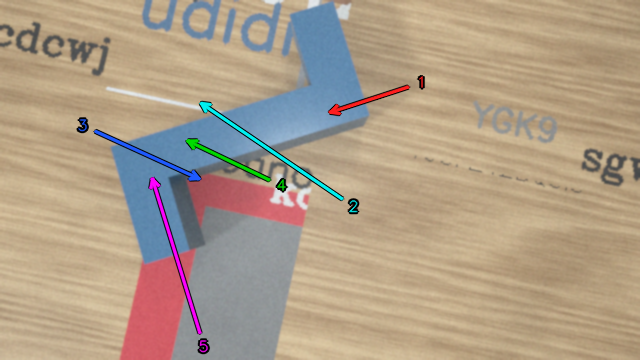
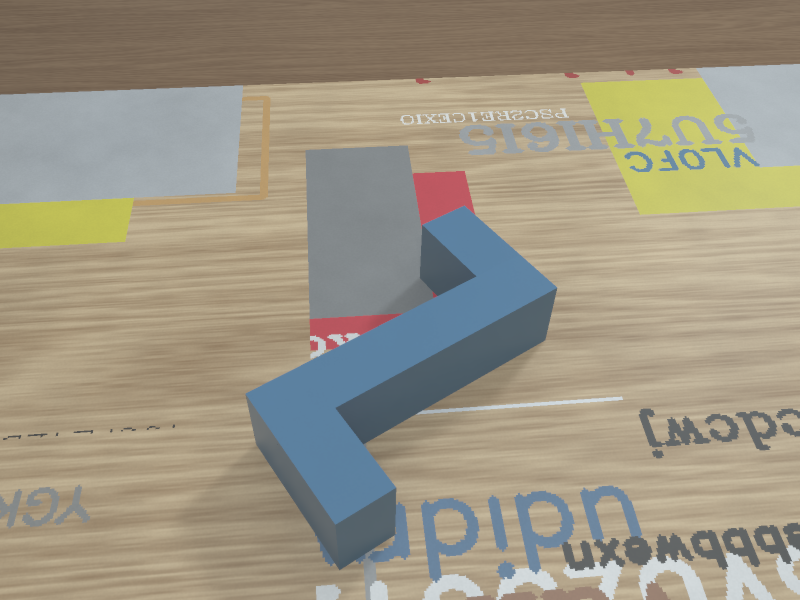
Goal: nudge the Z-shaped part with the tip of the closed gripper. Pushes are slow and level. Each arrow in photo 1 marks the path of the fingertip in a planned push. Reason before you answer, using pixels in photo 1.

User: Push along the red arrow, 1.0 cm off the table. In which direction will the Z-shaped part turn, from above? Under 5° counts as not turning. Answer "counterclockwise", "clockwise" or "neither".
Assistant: Center of mass: [245, 135]
Path: [407, 87] to [330, 112]
Looking along the push, its line passes 0.1 cm left of the center of mass.
That leaves almost no lever to turn it.
Answer: neither
